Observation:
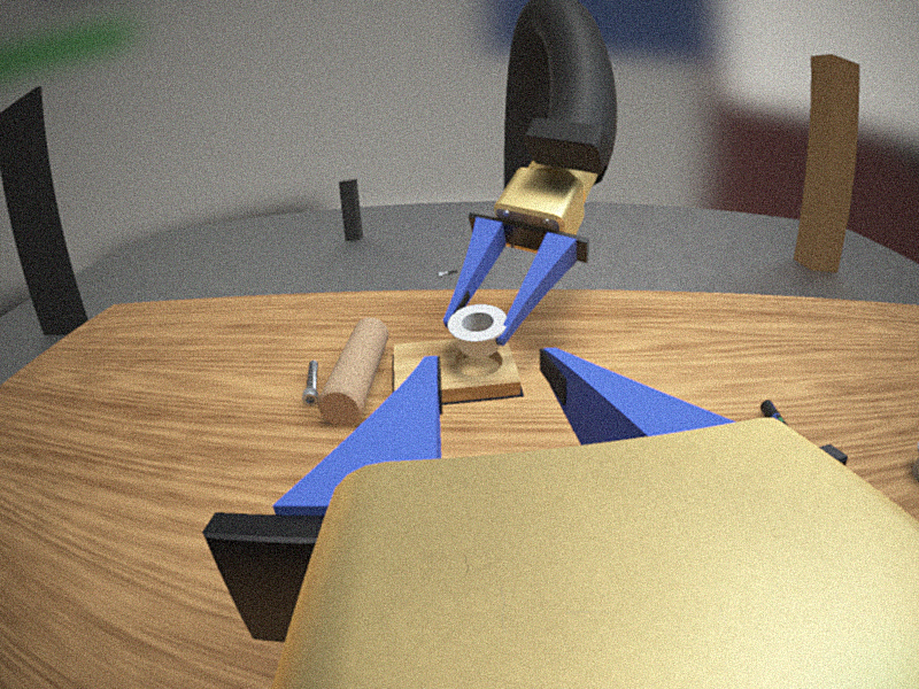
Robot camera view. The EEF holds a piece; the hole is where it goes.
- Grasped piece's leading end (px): (479, 343)
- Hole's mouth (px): (478, 360)
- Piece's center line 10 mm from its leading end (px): (478, 332)
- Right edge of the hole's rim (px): (502, 360)
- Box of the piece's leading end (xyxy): [458, 330, 501, 357]
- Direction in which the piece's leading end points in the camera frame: [0.11, 0.76, 0.64]
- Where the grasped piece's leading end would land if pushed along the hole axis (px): (479, 359)
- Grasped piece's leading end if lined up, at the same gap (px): (478, 344)
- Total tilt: 5°
